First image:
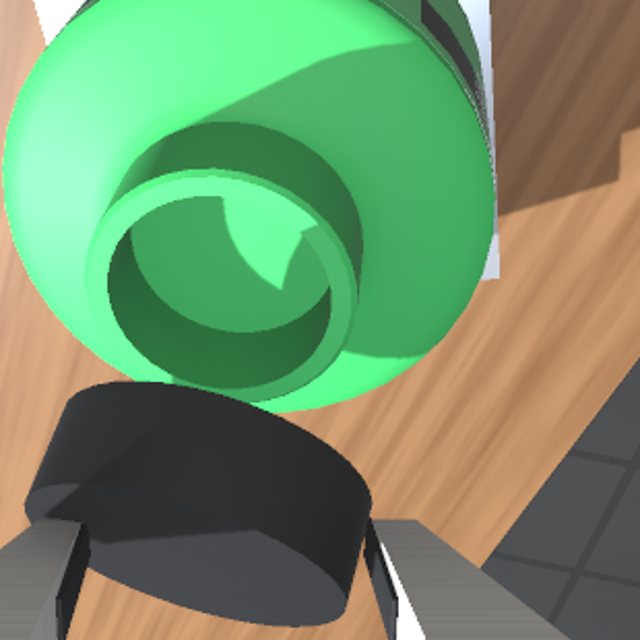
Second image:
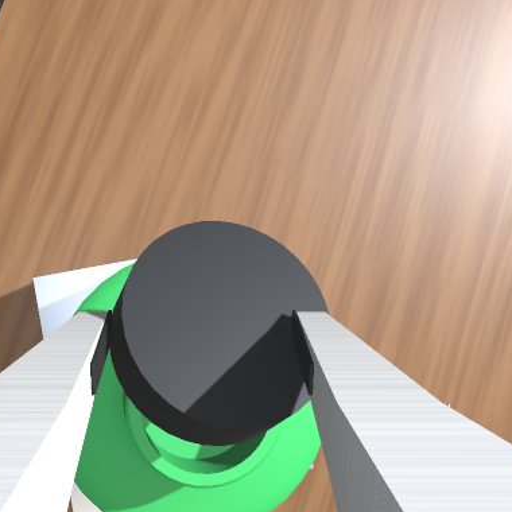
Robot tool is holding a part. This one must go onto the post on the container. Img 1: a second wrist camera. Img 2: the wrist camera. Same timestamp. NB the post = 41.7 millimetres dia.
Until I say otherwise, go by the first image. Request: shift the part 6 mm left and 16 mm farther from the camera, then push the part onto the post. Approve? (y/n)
No. That move goes the wrong way. Swing the part's rear end 3.7° right and 24.9° closer to the camera, pivoting on its leading end. Move the part 6 mm left and 16 mm closer to the camera. Then guide it straight on.
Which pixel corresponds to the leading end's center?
[215, 465]
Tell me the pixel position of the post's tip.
[218, 298]
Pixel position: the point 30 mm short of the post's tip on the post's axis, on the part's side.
[180, 425]
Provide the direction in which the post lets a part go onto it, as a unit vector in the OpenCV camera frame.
[0.15, -0.61, 0.78]
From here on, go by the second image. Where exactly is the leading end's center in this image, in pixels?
[209, 342]
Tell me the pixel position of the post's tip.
[207, 405]
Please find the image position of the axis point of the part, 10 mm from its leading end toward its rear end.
[223, 326]
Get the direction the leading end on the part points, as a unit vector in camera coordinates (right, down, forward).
[-0.29, 0.48, 0.83]
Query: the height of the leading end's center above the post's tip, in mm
18
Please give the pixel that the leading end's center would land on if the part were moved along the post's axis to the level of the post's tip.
[198, 337]
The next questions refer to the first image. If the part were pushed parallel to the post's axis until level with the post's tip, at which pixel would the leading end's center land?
[233, 390]
